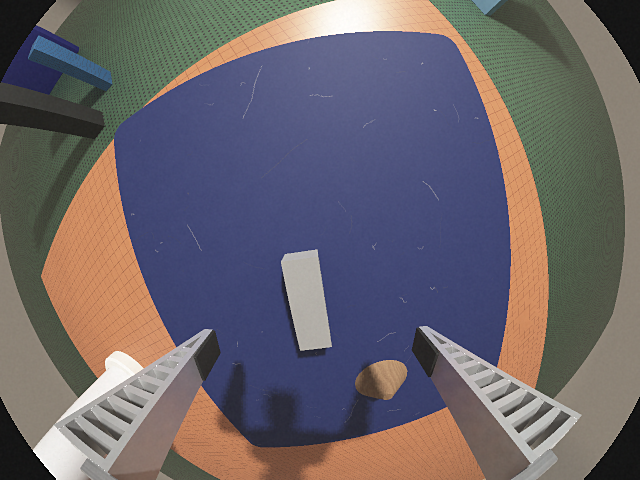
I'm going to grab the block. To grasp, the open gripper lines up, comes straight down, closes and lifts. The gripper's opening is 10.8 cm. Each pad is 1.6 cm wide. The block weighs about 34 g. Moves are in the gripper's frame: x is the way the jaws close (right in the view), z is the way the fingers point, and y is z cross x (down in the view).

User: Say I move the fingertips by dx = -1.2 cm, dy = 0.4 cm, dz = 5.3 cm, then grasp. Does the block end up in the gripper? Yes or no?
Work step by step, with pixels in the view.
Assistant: Open fingertips: [229, 305] and [370, 305]
Their height above the table: 1.1 cm
Way in: clear.
The fingers overlap it by 1.0 cm from their tips.
Width at the pads: 2.4 cm
Once gripped, the pads press on it head-on.
Weight: about 34 g
Center of mass: [308, 302], 0.5 cm horizontally from the middle of where it's gripped
The pads can hold that.
Answer: Yes

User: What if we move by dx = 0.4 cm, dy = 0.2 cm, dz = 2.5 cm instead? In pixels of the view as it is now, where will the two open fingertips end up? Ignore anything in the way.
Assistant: [239, 323] and [404, 319]

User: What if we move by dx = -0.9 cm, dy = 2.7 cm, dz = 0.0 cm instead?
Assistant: [214, 373] and [391, 375]
